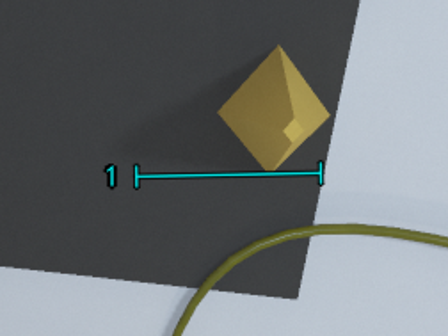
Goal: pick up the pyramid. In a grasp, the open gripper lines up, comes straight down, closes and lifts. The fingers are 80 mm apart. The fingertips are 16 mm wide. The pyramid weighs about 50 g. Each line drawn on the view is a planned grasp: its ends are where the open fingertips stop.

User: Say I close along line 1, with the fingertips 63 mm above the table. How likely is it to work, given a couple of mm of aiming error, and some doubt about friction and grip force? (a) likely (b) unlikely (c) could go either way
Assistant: b
